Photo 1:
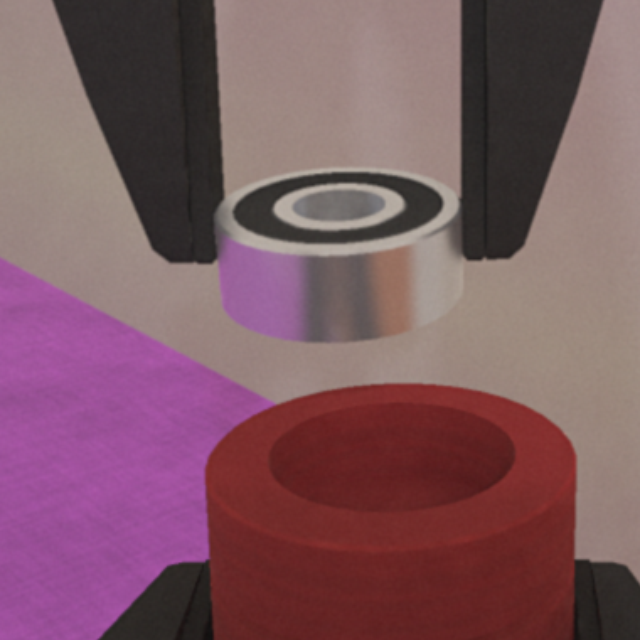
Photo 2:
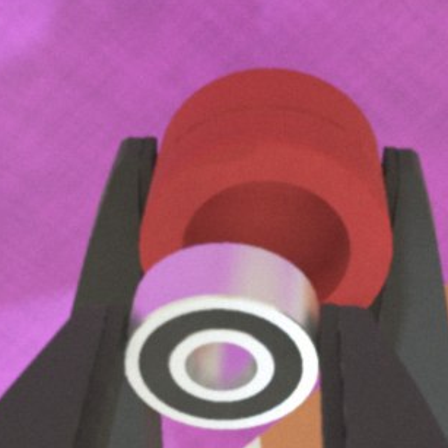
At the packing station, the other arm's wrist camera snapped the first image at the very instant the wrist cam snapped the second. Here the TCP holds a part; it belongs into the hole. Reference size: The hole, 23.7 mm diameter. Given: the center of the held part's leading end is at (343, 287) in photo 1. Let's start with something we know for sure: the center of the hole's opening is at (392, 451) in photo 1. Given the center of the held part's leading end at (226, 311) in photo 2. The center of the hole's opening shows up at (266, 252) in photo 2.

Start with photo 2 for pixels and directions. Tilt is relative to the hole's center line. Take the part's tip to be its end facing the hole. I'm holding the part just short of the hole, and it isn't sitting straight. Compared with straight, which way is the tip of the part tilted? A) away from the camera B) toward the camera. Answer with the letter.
B
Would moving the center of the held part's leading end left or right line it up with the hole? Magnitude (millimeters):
5 mm right
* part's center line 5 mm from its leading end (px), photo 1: (340, 239)
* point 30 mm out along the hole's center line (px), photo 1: (387, 143)
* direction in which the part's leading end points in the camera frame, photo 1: [0.01, 0.94, 0.34]
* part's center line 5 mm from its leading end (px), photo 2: (223, 343)
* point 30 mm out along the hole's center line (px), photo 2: (259, 418)
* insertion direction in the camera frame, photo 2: [-0.03, -0.40, 0.92]
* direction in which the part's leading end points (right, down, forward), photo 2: [-0.01, -0.51, 0.86]
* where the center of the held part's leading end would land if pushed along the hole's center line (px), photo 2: (233, 235)
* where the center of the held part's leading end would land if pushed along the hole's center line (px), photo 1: (347, 439)
